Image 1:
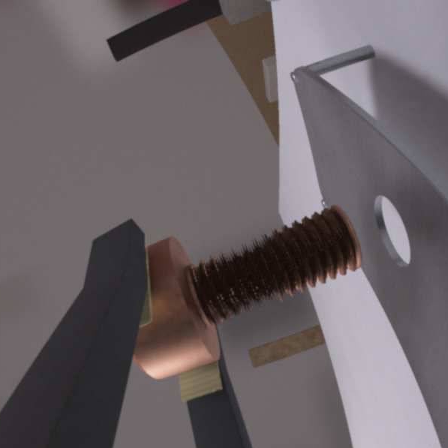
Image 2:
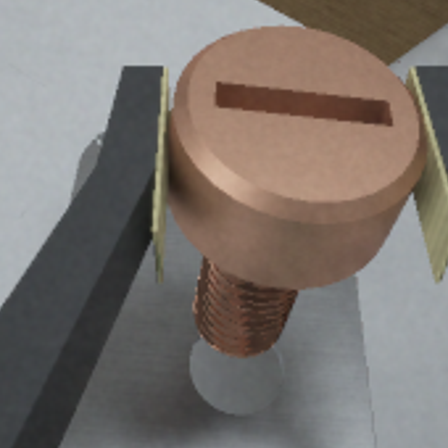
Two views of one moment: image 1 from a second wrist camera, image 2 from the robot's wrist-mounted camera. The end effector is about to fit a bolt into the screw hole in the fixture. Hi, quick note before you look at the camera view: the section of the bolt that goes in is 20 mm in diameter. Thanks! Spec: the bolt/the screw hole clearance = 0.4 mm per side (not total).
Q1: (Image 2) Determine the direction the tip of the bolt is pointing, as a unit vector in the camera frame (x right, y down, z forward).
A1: [-0.11, 0.70, 0.71]

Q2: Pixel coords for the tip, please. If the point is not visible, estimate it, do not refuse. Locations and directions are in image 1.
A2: (347, 236)

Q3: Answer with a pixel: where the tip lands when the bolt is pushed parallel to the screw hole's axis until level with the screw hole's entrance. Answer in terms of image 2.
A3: (231, 339)

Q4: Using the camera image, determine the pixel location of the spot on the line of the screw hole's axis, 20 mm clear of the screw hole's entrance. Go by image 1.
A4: (329, 257)

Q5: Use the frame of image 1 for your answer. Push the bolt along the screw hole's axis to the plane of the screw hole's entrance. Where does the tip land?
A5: (382, 222)

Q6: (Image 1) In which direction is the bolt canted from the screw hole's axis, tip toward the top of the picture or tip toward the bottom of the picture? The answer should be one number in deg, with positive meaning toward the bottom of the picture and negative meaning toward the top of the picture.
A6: -1

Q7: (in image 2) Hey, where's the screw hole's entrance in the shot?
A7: (237, 365)

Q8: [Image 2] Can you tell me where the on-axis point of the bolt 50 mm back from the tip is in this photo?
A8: (282, 172)

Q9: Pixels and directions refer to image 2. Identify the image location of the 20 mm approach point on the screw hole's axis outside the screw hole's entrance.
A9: (251, 321)

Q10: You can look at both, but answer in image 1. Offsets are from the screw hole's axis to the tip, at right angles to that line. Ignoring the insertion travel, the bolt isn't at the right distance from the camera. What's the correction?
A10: Bring it closer to the camera.

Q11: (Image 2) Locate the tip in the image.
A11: (238, 314)

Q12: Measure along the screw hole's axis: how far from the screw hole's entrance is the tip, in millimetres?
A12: 12 mm

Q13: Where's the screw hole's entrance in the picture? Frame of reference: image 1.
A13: (391, 231)

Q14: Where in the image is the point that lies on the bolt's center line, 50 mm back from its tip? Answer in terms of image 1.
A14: (187, 300)

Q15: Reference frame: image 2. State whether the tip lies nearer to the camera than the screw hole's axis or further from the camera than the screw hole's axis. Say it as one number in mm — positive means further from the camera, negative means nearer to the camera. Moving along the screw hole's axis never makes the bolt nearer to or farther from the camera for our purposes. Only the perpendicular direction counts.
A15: 5
